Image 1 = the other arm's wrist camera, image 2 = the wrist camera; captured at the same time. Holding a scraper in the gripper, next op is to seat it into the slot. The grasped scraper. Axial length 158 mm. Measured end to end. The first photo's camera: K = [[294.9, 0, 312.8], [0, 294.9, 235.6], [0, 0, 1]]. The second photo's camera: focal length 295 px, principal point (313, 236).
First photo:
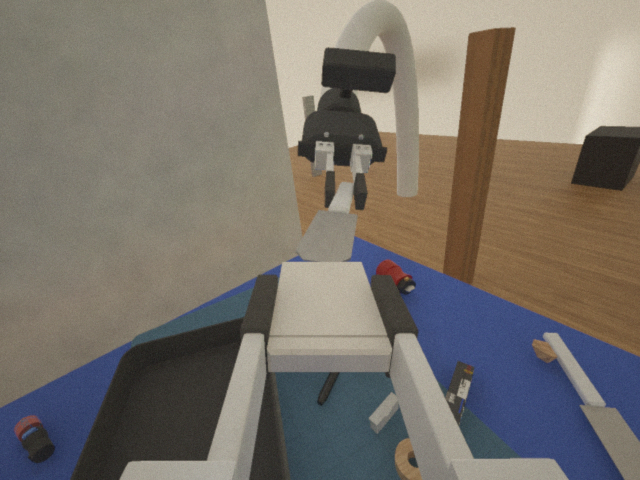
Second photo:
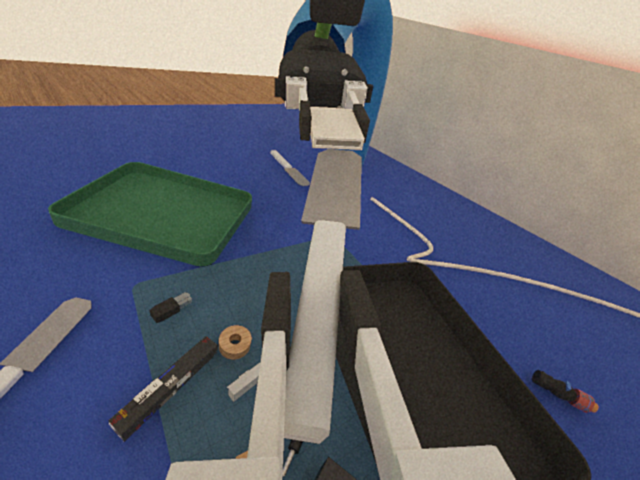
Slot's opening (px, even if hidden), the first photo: (321, 269)
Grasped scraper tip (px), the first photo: (320, 262)
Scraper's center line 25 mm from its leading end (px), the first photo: (327, 241)
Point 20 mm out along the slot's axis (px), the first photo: (320, 250)
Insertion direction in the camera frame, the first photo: [0.01, 0.38, -0.92]
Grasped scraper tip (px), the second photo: (340, 150)
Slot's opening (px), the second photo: (338, 143)
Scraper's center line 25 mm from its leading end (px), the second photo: (337, 170)
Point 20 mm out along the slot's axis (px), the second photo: (342, 158)
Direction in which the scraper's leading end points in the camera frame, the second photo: [0.13, -0.68, 0.72]
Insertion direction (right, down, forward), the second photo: [-0.07, -0.69, 0.72]
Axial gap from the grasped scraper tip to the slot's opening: 0.0081 m
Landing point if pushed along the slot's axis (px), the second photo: (338, 144)
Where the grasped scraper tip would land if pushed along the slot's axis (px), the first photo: (320, 271)
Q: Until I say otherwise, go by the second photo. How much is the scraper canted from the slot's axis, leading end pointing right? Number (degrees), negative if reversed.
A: +11
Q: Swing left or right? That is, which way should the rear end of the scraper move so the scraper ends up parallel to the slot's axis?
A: Right
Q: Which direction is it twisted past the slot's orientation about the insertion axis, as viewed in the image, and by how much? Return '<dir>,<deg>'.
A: counterclockwise,3
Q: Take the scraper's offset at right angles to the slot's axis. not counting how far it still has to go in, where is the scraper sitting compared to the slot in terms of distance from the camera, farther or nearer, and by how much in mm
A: farther, 0.7 mm
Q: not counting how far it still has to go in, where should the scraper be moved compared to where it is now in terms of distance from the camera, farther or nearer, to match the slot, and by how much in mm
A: nearer, 0.7 mm
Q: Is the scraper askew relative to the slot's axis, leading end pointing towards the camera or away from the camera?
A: Away
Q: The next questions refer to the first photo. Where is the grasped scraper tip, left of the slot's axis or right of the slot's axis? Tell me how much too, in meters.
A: 0.0005 m left
